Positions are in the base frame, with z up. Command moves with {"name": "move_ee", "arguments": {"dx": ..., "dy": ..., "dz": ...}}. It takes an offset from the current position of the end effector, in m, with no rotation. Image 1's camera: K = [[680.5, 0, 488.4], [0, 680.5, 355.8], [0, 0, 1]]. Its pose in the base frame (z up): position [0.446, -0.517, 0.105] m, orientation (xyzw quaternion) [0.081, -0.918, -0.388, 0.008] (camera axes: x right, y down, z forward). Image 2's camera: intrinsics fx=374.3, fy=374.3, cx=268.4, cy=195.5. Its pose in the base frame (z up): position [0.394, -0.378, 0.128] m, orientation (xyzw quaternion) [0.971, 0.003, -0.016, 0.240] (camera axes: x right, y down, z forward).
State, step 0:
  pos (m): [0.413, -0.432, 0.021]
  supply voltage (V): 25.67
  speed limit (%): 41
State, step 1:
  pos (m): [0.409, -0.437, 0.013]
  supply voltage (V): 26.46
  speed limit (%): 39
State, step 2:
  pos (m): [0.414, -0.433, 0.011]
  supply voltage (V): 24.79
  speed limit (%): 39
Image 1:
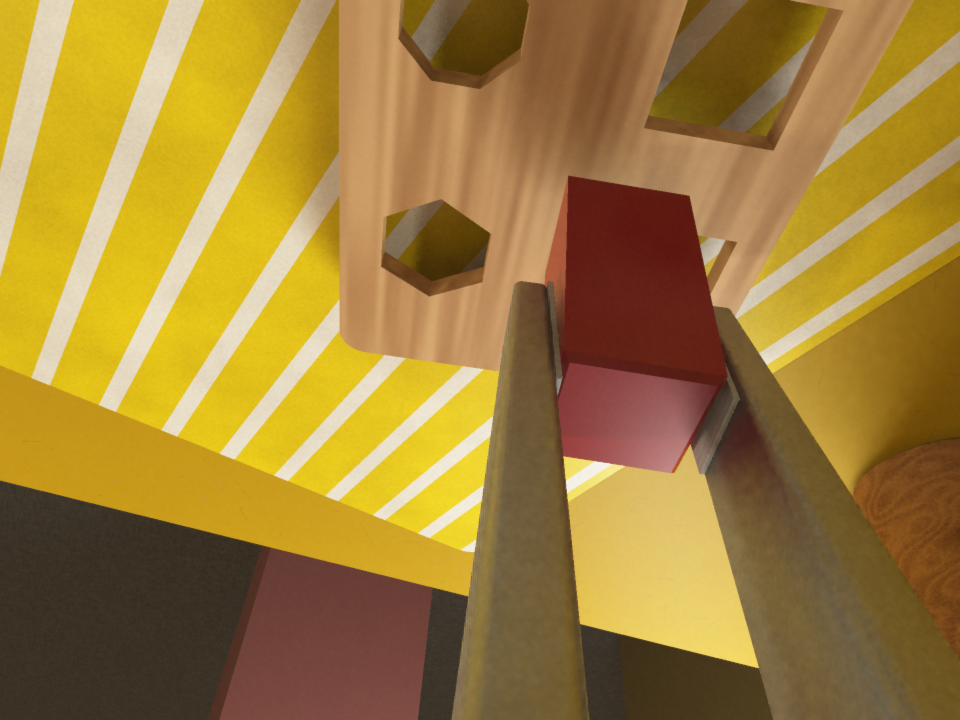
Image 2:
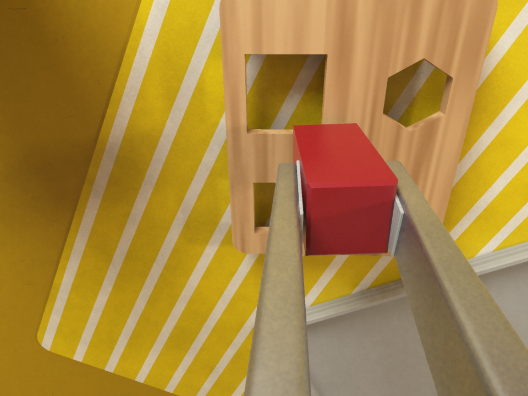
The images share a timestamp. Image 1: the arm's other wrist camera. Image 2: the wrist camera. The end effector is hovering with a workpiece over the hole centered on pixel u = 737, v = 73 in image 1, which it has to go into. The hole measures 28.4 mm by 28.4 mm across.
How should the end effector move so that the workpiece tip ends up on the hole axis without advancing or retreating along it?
{"name": "move_ee", "arguments": {"dx": -0.016, "dy": -0.033, "dz": 0.000}}
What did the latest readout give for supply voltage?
24.79 V
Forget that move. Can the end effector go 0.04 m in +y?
{"name": "move_ee", "arguments": {"dx": 0.000, "dy": 0.040, "dz": 0.000}}
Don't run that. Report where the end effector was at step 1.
[0.409, -0.437, 0.013]
